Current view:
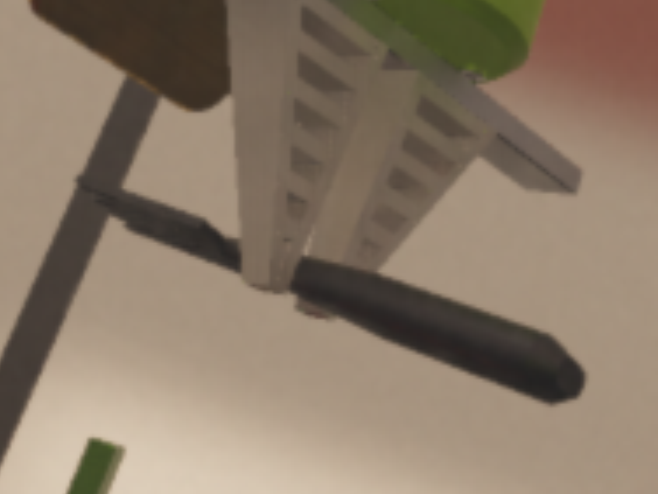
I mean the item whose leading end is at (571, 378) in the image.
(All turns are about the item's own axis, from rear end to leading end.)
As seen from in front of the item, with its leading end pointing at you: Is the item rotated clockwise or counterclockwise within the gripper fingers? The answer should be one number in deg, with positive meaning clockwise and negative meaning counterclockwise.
11
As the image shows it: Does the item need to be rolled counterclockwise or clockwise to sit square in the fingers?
counterclockwise
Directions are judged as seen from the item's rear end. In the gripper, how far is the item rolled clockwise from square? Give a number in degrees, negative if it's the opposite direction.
-11
